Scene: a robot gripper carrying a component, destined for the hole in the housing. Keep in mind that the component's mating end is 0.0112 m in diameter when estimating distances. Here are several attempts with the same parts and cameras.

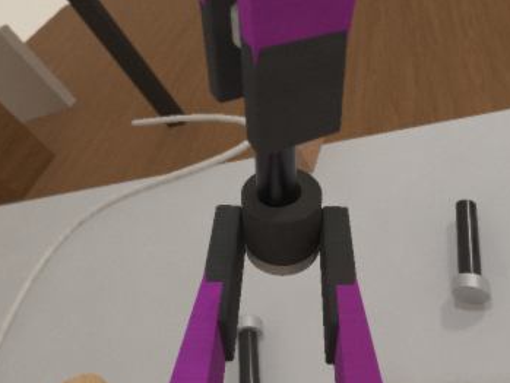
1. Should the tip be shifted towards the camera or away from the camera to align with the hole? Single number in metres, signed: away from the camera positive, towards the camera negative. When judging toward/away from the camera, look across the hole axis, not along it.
0.0009
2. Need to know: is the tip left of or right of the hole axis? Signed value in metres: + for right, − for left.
-0.0014
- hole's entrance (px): x=281, y=191

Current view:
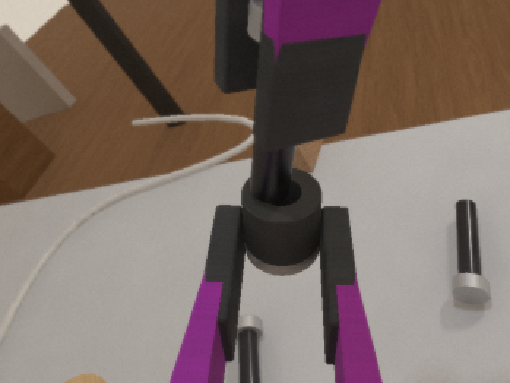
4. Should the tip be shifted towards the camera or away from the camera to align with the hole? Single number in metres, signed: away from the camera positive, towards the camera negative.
0.0003
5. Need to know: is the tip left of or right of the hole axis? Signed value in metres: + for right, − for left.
-0.0034
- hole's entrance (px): x=281, y=191

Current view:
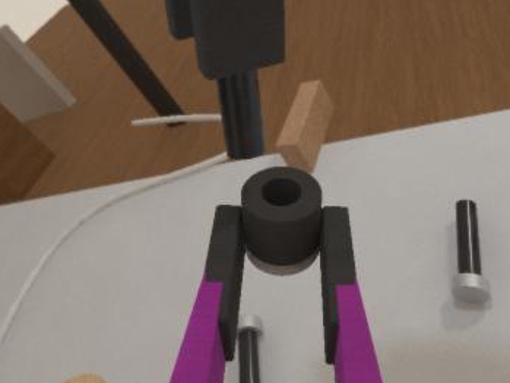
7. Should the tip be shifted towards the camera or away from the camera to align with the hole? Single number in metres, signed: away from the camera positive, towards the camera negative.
-0.0055
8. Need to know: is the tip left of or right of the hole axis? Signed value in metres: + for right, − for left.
-0.0094
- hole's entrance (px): x=281, y=191

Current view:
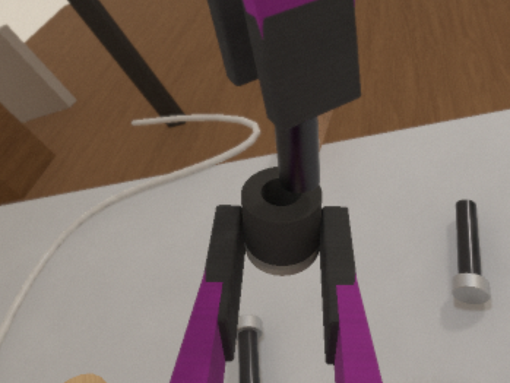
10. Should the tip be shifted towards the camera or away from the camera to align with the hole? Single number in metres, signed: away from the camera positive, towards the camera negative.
0.0017
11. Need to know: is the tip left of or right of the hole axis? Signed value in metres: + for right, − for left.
0.0051
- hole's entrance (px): x=281, y=191

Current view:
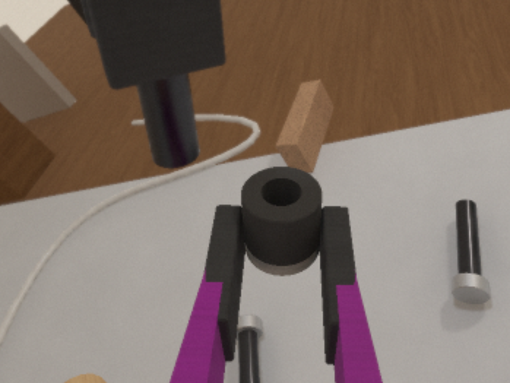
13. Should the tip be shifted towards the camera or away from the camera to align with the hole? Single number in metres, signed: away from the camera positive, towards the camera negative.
0.0068
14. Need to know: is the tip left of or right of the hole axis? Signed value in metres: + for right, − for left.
-0.0262
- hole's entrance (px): x=281, y=191

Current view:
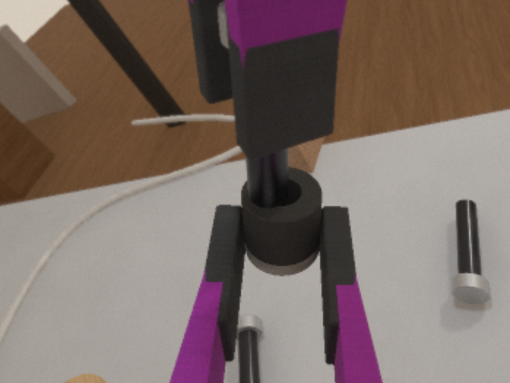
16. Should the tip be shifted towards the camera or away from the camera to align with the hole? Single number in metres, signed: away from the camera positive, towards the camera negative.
0.0021
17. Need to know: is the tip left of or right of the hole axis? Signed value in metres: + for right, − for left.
-0.0036
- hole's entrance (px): x=281, y=191

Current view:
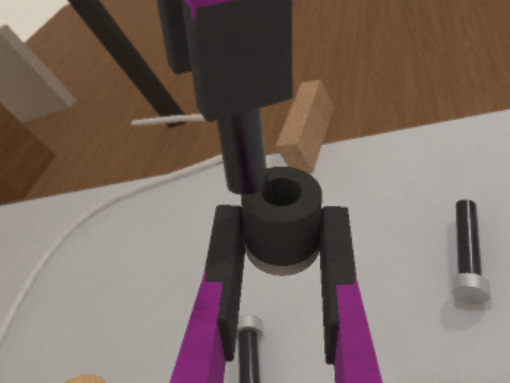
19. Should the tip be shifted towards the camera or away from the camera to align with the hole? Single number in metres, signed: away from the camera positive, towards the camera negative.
0.0038
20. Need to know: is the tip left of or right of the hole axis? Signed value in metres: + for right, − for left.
-0.0093
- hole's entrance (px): x=281, y=191

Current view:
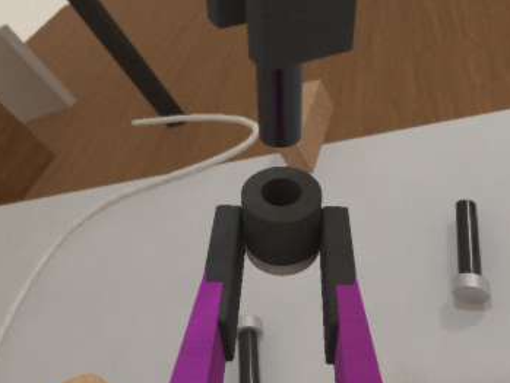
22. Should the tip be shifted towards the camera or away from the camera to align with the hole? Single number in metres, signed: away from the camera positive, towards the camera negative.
0.0000
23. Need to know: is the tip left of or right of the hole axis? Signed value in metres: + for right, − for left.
0.0000
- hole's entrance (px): x=281, y=191
